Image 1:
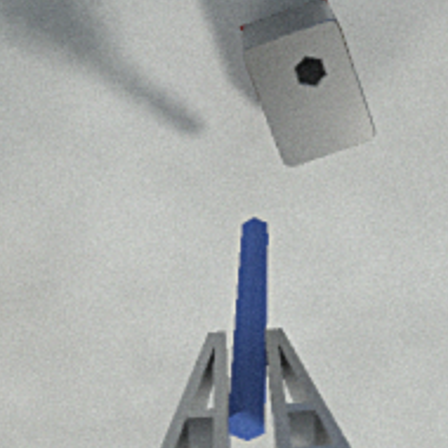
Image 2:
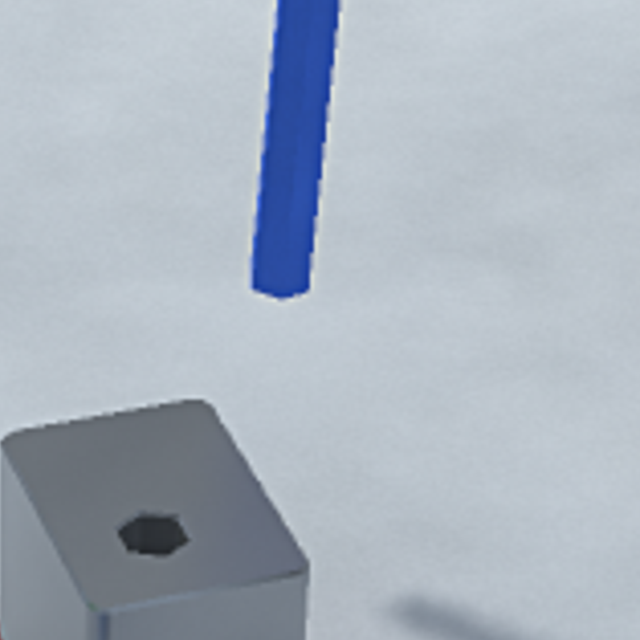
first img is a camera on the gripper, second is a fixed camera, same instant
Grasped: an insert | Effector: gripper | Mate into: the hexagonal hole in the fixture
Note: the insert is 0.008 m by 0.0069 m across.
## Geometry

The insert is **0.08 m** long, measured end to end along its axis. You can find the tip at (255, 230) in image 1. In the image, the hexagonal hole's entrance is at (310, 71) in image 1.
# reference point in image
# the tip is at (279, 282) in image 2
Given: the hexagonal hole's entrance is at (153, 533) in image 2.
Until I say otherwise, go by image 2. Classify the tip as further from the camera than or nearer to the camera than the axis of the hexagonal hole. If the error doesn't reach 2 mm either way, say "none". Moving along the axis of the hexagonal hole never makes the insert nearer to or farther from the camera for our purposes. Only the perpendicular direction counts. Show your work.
Image 2: tip at (279, 282), hexagonal hole at (153, 533)
Image 1: tip at (255, 230), hexagonal hole at (310, 71)
Let g be the gap along the axis, d the offset away from image 2's camera, and s the offset to the right in image 2
s ≈ 13.3 mm
In image 2 it looks 30.9 mm out along the axis: 0.8 g + 0.61 d - 0.01 s = 30.9
In image 1 it looks 36.5 mm out along the axis: 0.28 g + 0.91 d - 0.31 s = 36.5
Solving: g = 6.2 mm, d = 42.7 mm
Answer: further
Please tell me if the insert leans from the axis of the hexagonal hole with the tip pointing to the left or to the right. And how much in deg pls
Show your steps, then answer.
Tip at (279, 282)
30 mm back along its center line: (301, 66)
If it were straight, that would be at (291, 68)
The difference has a component of 10.3 px to the right
At about 8.54 px/mm, that's 10.3 / 8.54 = 1.2 mm
Its back end leans asin(1.2 / 30) = 2° that way, so its tip points to the left
Answer: 2° left
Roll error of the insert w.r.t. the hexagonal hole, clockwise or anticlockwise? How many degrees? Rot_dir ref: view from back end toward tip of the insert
18° clockwise
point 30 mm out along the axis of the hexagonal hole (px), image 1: (321, 107)
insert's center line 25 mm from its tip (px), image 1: (253, 277)
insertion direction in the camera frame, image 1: [-0.03, -0.36, 0.93]
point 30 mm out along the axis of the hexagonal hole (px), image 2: (161, 312)
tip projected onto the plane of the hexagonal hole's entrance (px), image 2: (276, 326)
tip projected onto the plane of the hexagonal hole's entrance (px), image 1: (254, 219)
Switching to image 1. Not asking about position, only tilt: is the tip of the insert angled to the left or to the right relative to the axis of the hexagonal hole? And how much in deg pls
2° right
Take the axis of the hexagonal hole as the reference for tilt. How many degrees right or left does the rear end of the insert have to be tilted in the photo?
2° right.
